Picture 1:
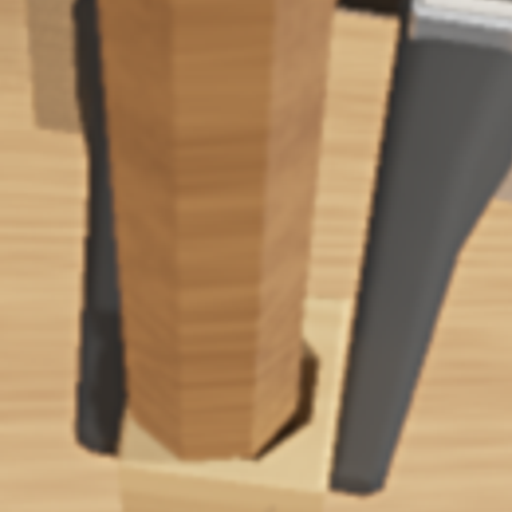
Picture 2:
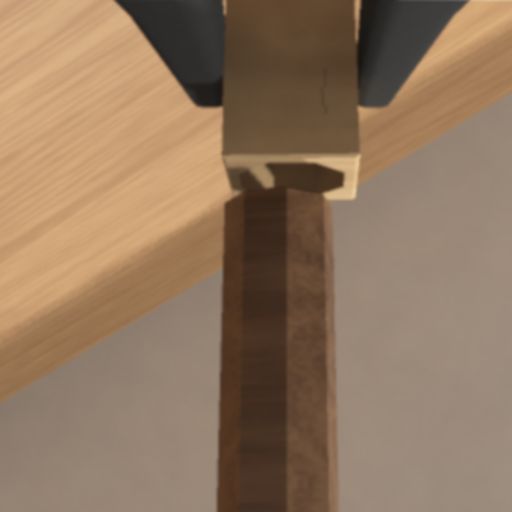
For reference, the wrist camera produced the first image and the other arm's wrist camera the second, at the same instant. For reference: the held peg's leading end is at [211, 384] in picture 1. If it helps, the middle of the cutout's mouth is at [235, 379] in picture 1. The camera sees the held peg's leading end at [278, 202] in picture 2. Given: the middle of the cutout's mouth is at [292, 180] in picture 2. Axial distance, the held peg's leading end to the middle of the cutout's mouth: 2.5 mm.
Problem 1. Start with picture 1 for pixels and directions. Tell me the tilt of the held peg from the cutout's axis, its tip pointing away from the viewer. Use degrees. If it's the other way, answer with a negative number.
0
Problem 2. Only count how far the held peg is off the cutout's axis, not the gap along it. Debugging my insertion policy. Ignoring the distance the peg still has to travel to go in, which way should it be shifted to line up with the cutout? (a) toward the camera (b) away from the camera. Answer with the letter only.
b
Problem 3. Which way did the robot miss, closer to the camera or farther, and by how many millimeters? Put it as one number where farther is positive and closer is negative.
-1.4 mm
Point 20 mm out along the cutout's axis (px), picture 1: [239, 286]
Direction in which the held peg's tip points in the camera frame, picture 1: [-0.04, 0.48, 0.88]
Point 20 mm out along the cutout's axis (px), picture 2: [292, 332]
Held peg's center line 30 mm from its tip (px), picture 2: [278, 439]
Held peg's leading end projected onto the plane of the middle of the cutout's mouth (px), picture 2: [279, 184]
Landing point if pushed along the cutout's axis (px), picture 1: [211, 395]
